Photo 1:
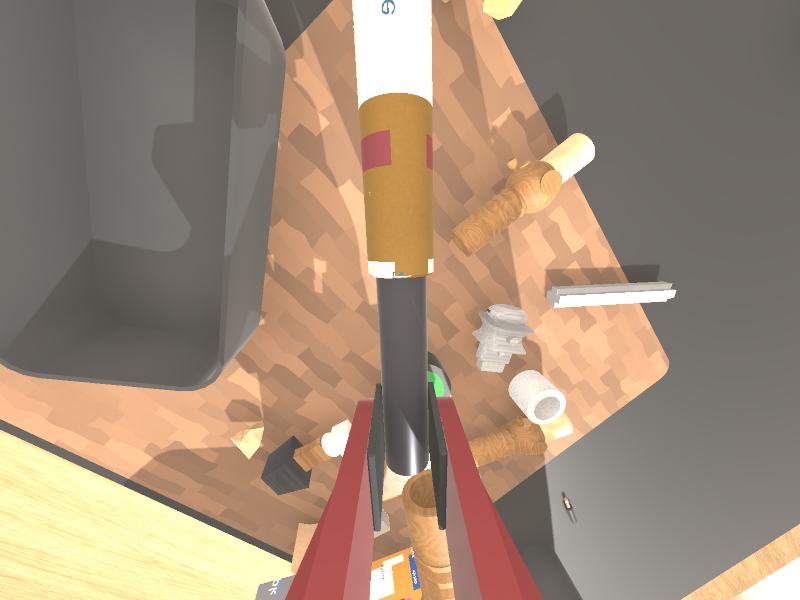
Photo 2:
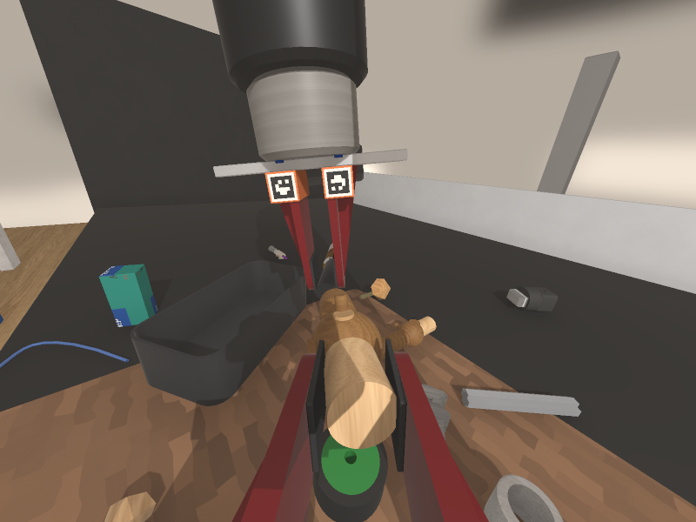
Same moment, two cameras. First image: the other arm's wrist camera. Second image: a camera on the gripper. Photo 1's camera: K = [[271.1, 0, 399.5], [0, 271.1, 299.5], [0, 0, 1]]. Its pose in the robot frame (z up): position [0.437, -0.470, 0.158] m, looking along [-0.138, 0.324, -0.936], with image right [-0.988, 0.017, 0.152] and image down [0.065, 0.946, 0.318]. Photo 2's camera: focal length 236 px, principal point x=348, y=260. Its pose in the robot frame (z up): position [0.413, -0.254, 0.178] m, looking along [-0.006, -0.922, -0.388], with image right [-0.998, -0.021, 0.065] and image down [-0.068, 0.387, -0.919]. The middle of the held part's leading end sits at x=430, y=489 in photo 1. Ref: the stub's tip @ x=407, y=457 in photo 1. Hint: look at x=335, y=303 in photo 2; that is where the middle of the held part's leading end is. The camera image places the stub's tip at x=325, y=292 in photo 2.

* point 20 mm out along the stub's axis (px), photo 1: x=408, y=508
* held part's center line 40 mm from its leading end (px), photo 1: x=451, y=594
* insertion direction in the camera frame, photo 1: [-0.03, -0.98, -0.22]
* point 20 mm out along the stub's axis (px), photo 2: x=322, y=305
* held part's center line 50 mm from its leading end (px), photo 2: x=345, y=341
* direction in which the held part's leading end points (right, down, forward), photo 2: [-0.14, -0.15, 0.98]
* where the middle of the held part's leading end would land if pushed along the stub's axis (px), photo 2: x=336, y=294
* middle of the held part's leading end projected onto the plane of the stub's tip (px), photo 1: x=430, y=452
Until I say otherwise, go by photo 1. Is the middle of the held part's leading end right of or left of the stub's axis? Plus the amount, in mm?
right, 7 mm
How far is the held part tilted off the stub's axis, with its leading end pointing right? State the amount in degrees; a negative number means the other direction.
-10
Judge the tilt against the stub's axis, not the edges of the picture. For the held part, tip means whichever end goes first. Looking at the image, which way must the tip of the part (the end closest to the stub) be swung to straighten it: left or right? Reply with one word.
right
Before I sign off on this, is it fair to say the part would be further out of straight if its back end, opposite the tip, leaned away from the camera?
No
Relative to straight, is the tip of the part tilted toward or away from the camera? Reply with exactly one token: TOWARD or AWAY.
AWAY
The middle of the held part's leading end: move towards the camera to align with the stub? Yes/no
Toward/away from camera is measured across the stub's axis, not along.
yes
